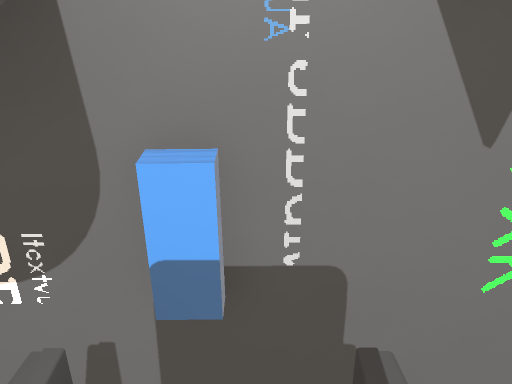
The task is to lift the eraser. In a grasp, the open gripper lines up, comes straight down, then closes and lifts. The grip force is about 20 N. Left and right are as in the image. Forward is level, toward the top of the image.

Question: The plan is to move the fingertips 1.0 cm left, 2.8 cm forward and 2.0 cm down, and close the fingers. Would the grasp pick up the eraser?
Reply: No.
